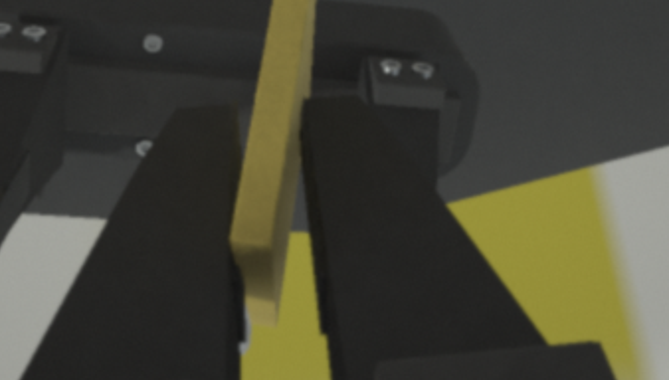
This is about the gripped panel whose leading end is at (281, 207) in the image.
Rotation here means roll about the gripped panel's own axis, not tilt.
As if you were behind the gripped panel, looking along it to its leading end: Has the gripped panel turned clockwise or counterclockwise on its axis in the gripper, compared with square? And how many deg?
Clockwise, 13°
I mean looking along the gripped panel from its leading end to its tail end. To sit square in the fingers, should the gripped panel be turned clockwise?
Yes
